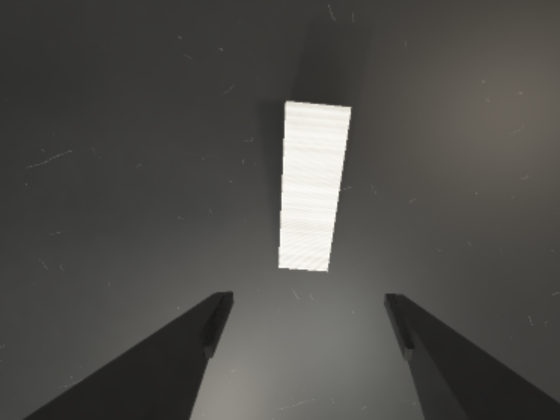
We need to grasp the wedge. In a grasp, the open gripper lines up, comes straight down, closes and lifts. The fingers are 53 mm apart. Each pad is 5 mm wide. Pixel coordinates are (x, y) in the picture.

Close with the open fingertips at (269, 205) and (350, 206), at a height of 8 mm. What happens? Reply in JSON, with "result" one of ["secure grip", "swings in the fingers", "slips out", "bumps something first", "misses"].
{"result": "secure grip"}
